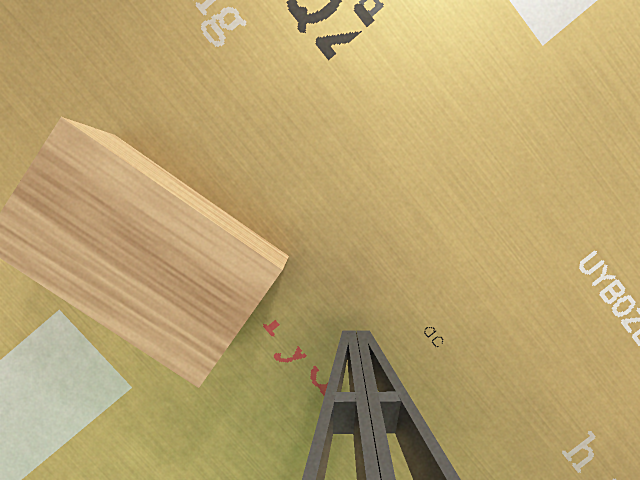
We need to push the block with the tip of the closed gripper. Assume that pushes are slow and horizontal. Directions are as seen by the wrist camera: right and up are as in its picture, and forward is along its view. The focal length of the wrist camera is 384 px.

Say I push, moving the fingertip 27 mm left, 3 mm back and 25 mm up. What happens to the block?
It slides, and turns counterclockwise by about 15° (seen from above).
